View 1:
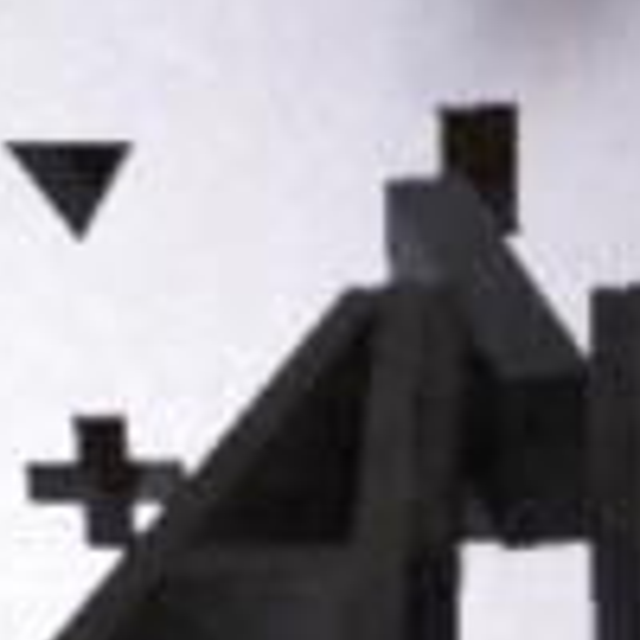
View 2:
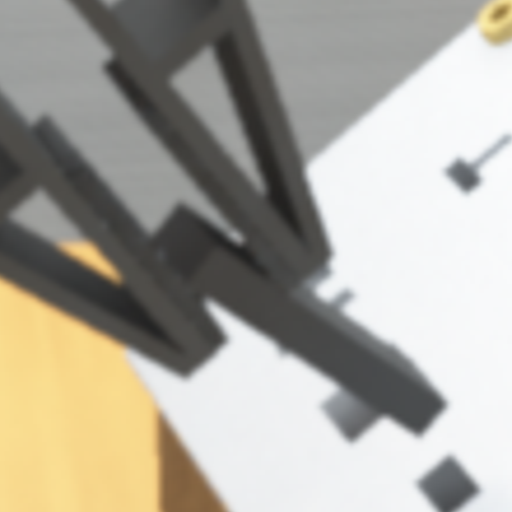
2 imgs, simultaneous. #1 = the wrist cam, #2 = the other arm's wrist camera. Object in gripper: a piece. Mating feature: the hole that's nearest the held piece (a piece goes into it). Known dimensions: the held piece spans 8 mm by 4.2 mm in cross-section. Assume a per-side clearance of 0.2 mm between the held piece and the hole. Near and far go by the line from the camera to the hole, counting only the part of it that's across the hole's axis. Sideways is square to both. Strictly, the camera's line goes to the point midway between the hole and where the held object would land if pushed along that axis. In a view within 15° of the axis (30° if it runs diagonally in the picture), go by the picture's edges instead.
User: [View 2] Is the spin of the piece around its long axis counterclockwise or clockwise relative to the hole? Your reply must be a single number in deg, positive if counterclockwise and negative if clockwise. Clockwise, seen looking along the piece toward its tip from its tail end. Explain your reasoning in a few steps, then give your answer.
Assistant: Across its tip, its midline runs from (400, 417) to (431, 380)
Matched to the hole, that would run from (401, 417) to (431, 380)
So it's rolled about 1° clockwise
So: -1

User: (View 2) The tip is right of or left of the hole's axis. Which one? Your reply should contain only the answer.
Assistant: right

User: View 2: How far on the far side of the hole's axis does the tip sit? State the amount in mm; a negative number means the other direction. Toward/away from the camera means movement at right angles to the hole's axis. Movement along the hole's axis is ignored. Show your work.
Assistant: View 2: tip at (416, 399), hole at (447, 486)
View 1: tip at (424, 247), hole at (478, 171)
Let g be the gap along the axis, d the offset away from view 2's camera, and s the offset to the right in view 2
s ≈ 2.8 mm
In view 2 it looks 7.5 mm out along the axis: 0.84 g + 0.55 d = 7.5
In view 1 it looks 4.1 mm out along the axis: 0.44 g + 0.9 d + 0.05 s = 4.1
Solving: g = 8.9 mm, d = 0.1 mm
So: 0.1

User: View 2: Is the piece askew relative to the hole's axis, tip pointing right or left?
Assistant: right

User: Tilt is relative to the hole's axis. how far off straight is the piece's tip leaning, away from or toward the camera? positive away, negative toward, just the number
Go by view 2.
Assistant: +9°

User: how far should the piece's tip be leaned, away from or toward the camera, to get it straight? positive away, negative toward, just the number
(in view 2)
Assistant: -9°
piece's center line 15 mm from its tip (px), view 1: (481, 345)
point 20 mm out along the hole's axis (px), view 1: (472, 350)
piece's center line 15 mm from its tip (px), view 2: (301, 322)
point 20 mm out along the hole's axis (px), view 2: (320, 334)
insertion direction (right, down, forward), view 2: [0.55, 0.59, 0.58]
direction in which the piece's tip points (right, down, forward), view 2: [0.65, 0.35, 0.67]
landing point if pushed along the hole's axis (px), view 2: (471, 466)
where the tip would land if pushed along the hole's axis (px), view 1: (429, 173)
